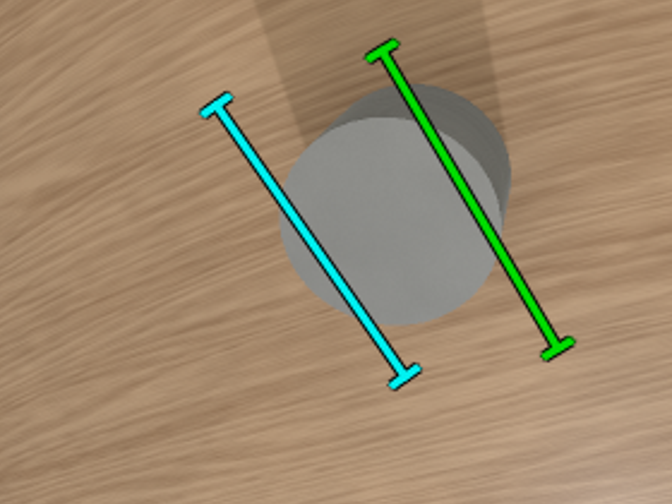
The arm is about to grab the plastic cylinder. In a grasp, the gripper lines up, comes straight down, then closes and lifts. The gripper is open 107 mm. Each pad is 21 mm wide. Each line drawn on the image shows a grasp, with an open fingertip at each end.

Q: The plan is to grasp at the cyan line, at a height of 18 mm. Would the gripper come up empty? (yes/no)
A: yes
